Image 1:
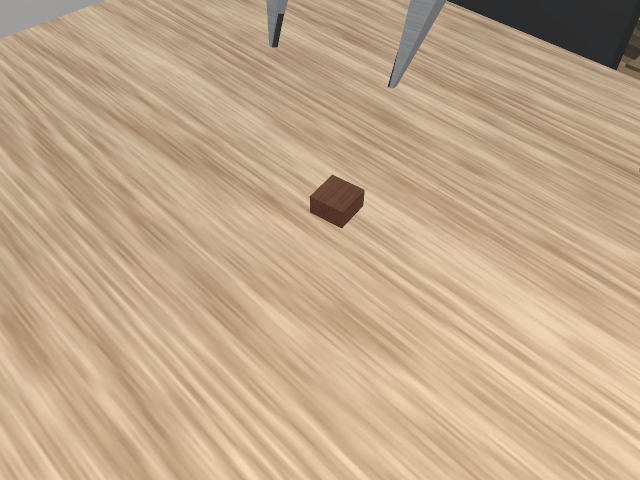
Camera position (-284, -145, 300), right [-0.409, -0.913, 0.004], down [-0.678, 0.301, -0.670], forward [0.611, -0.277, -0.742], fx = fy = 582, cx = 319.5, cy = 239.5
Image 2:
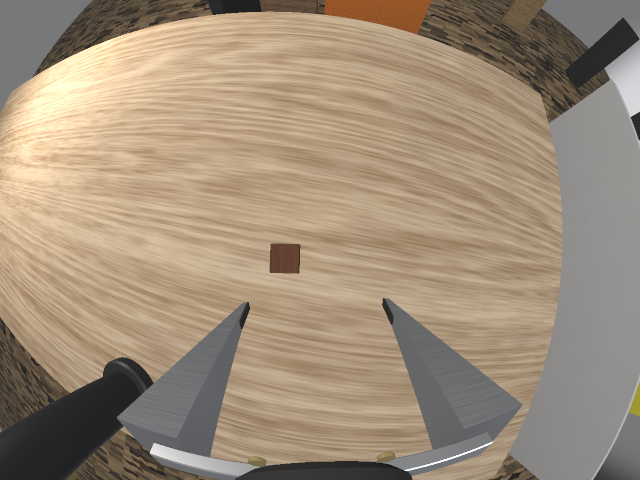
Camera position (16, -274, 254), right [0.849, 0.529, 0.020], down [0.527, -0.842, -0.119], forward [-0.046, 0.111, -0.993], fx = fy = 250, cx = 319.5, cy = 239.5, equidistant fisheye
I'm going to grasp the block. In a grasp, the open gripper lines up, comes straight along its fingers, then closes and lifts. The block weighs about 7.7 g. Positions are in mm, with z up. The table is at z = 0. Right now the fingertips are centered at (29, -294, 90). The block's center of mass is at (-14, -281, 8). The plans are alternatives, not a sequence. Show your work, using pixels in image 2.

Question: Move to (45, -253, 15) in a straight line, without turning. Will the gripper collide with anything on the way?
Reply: Path of the gripper's tip: (316, 304) to (352, 266)
Height above the table: 90 mm to 15 mm
Nothing is in the way.
Answer: No

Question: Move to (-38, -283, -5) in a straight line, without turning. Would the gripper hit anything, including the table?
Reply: Path of the gripper's tip: (316, 304) to (267, 248)
Height above the table: 90 mm to -5 mm
After 110 mm, a finger hits the table at (313, 251).
Answer: Yes

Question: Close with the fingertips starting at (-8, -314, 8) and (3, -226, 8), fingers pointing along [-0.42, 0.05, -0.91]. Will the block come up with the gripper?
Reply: Open fingertips: (273, 290) and (329, 221)
Their height above the table: 8 mm
Way in: clear.
The fingers overlap it by 11 mm from their tips.
They meet a corner or a slope.
That's too steep for friction to hold.
Answer: No

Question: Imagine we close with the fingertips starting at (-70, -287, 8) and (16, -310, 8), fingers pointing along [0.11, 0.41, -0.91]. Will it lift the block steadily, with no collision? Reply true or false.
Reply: Open fingertips: (237, 234) and (295, 300)
Their height above the table: 8 mm
Way in: clear.
The fingers overlap it by 4 mm from their tips.
They only catch its edge, so the first finger pushes it aside.
Answer: false

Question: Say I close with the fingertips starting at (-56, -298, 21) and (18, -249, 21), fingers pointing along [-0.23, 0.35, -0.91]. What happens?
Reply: Open fingertips: (238, 249) and (331, 247)
Their height above the table: 21 mm
Way in: clear.
Between the pads: nothing. They close 4 mm short of it.
Answer: The fingers miss it, and close on air.

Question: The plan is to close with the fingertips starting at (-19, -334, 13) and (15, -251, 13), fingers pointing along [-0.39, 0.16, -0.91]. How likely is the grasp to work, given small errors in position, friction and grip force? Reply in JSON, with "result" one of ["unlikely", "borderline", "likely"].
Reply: Open fingertips: (252, 301) and (326, 248)
Their height above the table: 13 mm
Way in: clear.
The fingers overlap it by 4 mm from their tips.
They meet a corner or a slope.
That's too steep for friction to hold.
Answer: {"result": "unlikely"}
